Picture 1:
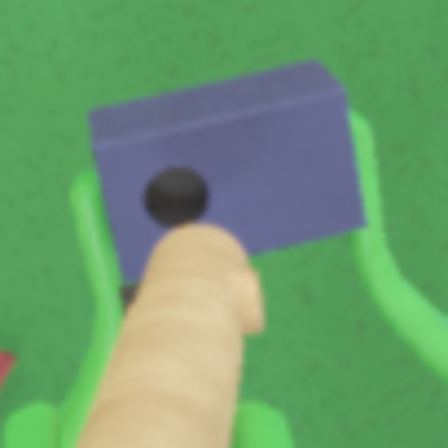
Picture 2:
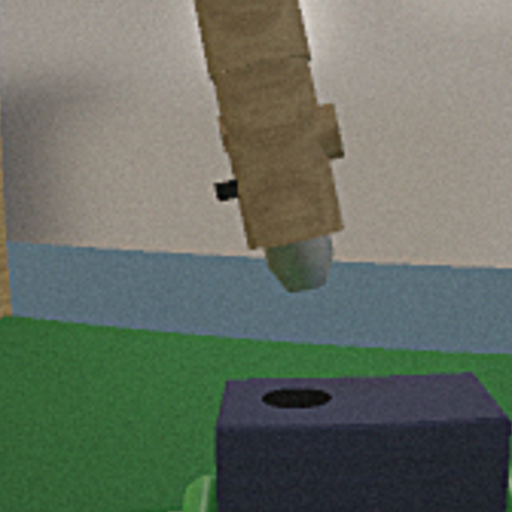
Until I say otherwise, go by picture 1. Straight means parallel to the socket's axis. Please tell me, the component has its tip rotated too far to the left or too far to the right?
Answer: Too far to the right.
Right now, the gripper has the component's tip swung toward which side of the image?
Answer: Right
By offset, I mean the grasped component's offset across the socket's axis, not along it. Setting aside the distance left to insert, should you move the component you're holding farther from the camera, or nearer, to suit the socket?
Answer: Nearer
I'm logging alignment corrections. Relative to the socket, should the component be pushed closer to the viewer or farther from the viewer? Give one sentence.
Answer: It should be pushed closer to the viewer.
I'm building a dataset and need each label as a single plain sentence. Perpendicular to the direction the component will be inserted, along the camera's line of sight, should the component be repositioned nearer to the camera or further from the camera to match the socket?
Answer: It should be repositioned nearer to the camera.
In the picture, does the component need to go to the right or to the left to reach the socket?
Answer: It needs to go to the left.
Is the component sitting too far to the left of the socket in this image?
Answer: No
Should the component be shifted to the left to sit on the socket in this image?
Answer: Yes
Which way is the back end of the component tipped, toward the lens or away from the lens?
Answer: Toward the lens
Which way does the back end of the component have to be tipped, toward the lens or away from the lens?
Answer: Away from the lens
